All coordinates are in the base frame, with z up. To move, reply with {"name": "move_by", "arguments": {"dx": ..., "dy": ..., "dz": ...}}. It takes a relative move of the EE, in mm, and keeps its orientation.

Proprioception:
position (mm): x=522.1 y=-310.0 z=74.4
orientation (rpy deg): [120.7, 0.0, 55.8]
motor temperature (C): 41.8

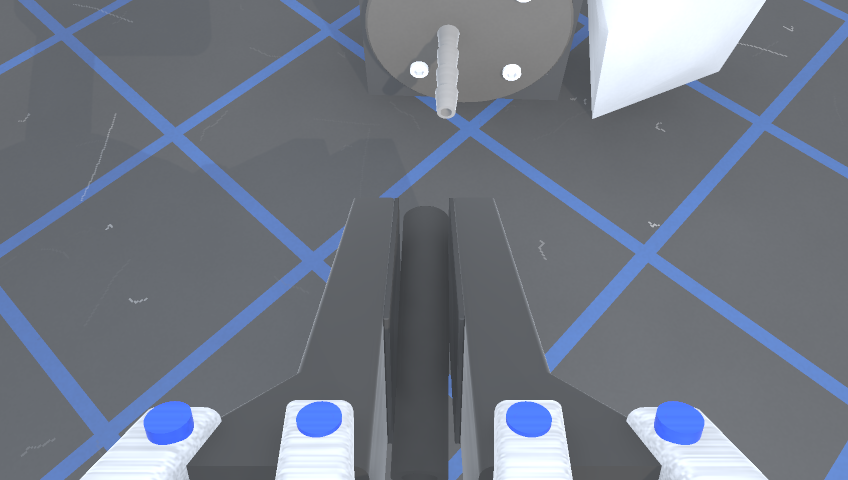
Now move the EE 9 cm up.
{"name": "move_by", "arguments": {"dx": 0.0, "dy": 0.0, "dz": 90.0}}
